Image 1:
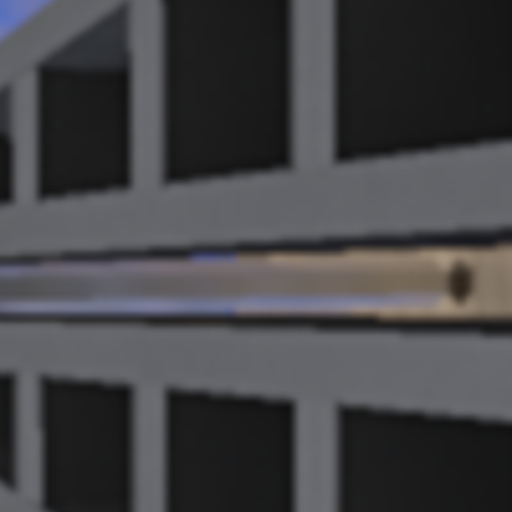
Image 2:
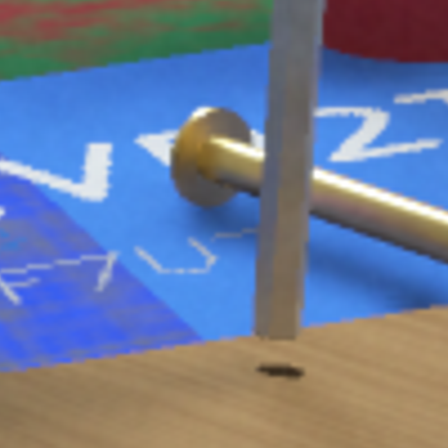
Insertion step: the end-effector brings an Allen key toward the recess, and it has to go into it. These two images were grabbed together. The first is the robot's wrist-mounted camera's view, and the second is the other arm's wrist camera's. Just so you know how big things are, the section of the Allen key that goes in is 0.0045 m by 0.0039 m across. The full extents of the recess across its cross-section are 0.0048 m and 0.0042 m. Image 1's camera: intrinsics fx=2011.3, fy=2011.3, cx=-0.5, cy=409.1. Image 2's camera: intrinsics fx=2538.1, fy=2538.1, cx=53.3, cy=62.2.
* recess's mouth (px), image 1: [459, 282]
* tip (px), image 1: [436, 282]
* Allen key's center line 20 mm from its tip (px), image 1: [253, 285]
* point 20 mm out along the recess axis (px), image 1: [275, 285]
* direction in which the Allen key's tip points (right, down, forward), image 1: [0.91, -0.04, 0.42]
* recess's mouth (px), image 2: [280, 371]
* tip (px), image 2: [276, 335]
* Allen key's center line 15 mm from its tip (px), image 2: [287, 167]
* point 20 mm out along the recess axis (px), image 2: [302, 146]
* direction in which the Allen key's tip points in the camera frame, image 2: [-0.05, 0.98, 0.17]
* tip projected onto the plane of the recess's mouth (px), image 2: [273, 371]
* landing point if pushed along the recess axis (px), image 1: [465, 282]
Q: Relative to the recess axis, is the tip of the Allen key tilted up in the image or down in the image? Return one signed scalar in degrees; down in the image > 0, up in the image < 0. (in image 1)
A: 0
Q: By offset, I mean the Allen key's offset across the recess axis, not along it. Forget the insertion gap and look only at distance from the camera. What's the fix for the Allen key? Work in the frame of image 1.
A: Move it away from the camera.
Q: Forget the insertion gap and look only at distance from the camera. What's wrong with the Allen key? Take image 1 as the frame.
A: Too close to the camera.
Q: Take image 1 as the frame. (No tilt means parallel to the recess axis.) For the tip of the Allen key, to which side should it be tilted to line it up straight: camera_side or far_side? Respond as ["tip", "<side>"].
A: ["tip", "camera_side"]
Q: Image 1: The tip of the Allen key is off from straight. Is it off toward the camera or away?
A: away
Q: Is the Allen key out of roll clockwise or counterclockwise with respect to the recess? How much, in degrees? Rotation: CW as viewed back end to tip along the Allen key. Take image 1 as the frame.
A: Can't tell exactly from this view: probably between 9° clockwise and 19° counterclockwise. I'd look again from closer, or from another side.
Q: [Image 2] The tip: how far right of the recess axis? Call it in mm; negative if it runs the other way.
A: -0.6
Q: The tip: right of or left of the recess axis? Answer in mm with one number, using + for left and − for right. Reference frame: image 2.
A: 0.6
